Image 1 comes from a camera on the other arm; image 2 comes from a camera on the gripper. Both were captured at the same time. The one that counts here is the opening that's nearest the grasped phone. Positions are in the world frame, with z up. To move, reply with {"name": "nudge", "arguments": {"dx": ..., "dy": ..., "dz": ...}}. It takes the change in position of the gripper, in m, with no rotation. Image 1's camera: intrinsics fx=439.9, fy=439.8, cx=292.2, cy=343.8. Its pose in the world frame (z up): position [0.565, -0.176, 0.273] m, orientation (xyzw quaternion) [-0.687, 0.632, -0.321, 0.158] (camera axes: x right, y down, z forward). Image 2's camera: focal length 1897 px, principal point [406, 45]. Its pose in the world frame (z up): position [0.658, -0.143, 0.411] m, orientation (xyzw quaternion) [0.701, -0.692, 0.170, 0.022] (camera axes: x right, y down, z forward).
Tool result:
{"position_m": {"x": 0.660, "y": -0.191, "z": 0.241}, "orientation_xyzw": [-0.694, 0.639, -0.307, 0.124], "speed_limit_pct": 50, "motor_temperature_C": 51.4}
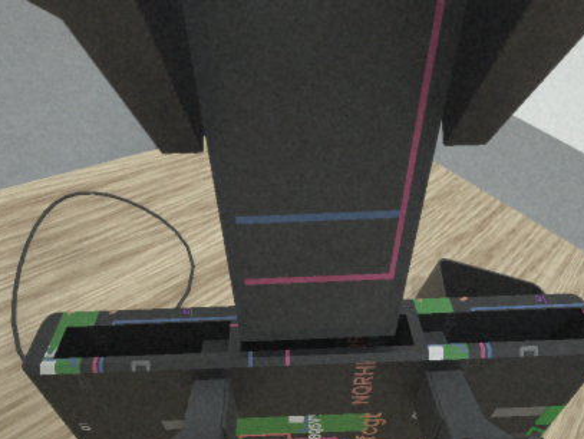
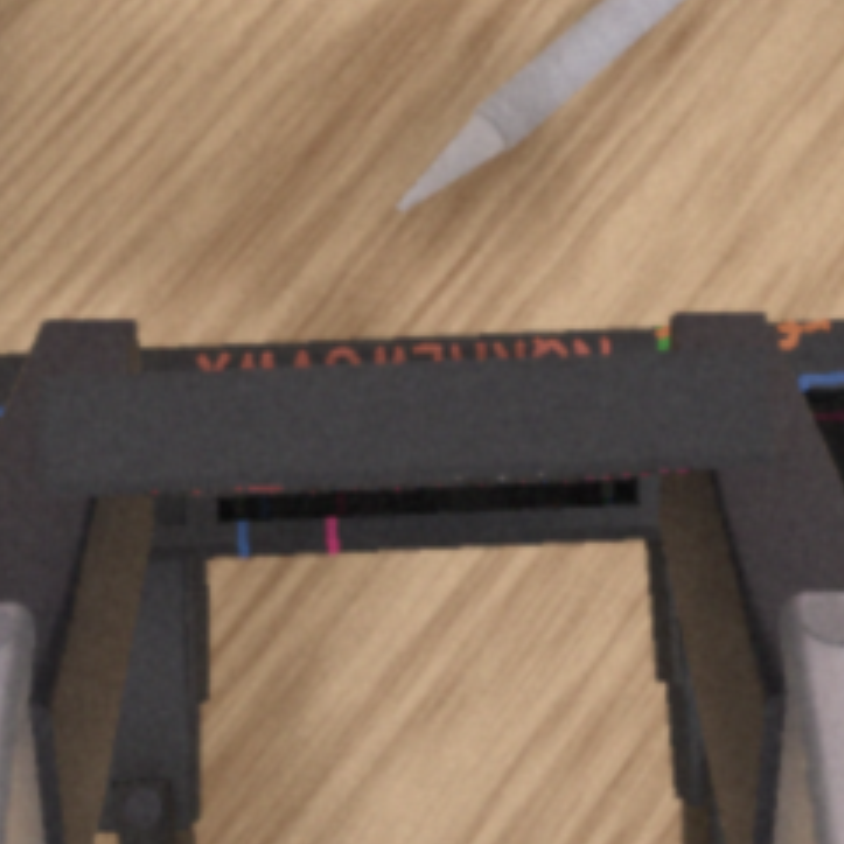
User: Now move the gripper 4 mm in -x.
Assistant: {"name": "nudge", "arguments": {"dx": -0.004, "dy": 0.000, "dz": 0.000}}
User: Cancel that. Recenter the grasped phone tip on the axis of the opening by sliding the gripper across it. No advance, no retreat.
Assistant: {"name": "nudge", "arguments": {"dx": 0.000, "dy": -0.003, "dz": 0.001}}
